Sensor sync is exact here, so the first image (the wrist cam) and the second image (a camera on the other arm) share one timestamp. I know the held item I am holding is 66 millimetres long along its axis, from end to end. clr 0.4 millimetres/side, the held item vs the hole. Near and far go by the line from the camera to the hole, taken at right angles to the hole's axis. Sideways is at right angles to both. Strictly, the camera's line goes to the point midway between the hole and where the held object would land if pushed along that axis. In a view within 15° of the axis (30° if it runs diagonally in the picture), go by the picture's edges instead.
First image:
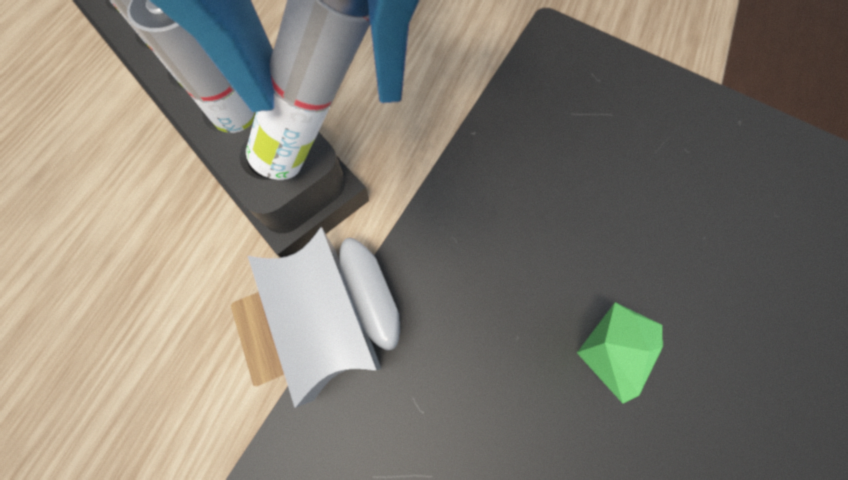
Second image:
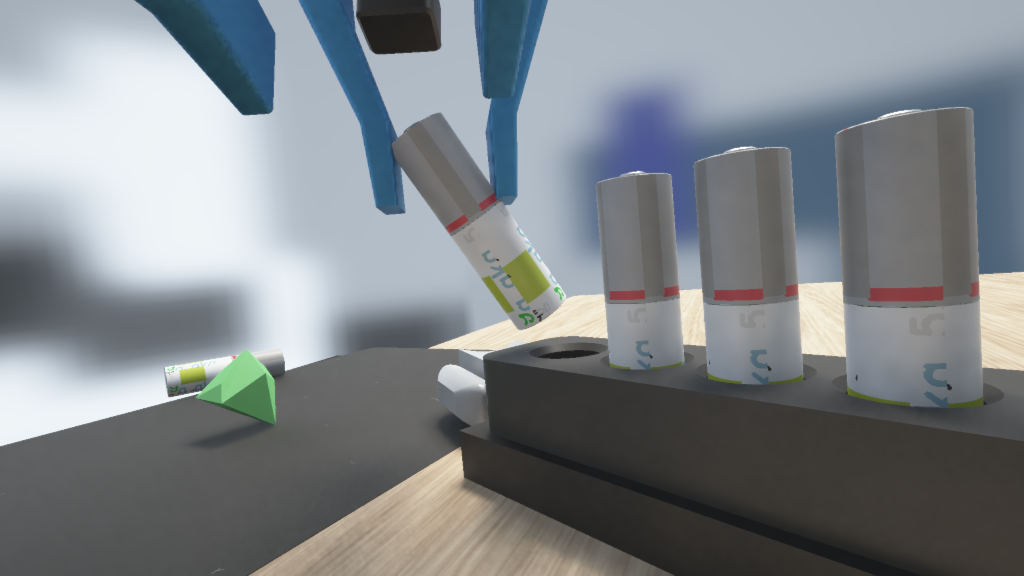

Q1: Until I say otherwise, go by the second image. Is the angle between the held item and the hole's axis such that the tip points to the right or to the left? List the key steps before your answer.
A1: Tip at (541, 312)
50 mm back along its center line: (445, 175)
If it were straight, that would be at (527, 148)
The difference has a component of 80.6 px to the left
At about 3.36 px/mm, that's 80.6 / 3.36 = 24.0 mm
Its top leans asin(24.0 / 50) = 29° that way, so its tip points to the right
Final answer: right

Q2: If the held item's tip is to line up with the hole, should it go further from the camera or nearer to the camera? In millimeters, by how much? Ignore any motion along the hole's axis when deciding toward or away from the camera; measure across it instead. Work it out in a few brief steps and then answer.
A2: The second image: tip at (541, 312), hole at (568, 350)
The first image: tip at (274, 157), hole at (270, 153)
Let g be the gap along the axis, d the offset away from the second image's camera, and s the offset to the right in the second image
s ≈ -6.9 mm
In the second image it looks 12.1 mm out along the axis: 0.98 g + 0.19 d = 12.1
In the first image it looks -1.9 mm out along the axis: 0.6 g - 0.63 d + 0.5 s = -1.9
Solving: g = 10.8 mm, d = 7.8 mm
Final answer: nearer, 7.8 mm

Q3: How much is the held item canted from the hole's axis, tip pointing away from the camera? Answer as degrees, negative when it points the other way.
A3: 12
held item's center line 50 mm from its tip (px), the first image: (318, 42)
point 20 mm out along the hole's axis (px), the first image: (248, 121)
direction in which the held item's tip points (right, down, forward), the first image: [-0.52, 0.41, 0.75]
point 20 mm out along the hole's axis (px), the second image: (562, 282)
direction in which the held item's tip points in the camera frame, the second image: [0.57, 0.80, 0.19]
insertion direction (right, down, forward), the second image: [0.09, 0.99, 0.06]
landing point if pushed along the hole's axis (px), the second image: (544, 347)
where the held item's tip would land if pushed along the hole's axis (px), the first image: (284, 172)

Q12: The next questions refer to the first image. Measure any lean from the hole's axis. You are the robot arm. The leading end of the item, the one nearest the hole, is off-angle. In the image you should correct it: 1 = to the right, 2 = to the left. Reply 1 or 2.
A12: 1

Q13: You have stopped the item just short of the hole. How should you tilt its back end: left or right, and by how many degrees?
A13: Left, 29°
